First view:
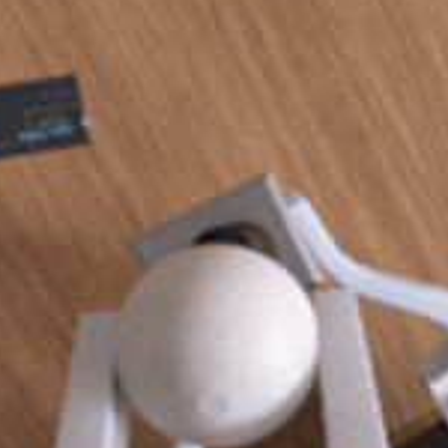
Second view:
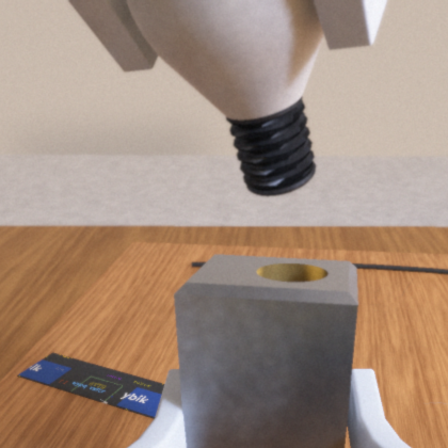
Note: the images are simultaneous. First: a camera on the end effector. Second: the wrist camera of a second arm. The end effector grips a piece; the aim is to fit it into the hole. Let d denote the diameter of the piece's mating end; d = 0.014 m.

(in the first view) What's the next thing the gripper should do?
Tilt the piece's back end 25° toward the top of the picture, pivoting on its leading end. Shift the piece 3.0 mm right. Then push it straight in.
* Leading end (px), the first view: x=225, y=257
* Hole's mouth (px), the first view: x=241, y=255
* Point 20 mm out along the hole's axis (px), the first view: x=240, y=255
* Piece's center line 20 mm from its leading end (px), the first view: x=220, y=308
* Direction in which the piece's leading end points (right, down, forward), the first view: [0.00, -0.47, 0.88]
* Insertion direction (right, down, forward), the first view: [-0.01, -0.05, 1.00]
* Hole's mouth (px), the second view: x=292, y=272
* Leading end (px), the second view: x=281, y=178
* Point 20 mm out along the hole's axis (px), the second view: x=295, y=164
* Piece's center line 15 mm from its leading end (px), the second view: x=261, y=94
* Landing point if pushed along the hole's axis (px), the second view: x=279, y=270
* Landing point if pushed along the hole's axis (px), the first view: x=227, y=257
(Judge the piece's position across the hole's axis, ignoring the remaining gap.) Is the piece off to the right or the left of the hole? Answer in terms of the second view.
It's off to the left.
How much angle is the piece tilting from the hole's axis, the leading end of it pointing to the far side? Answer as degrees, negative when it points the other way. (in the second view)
21
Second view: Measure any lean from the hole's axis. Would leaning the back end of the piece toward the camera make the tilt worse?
Yes
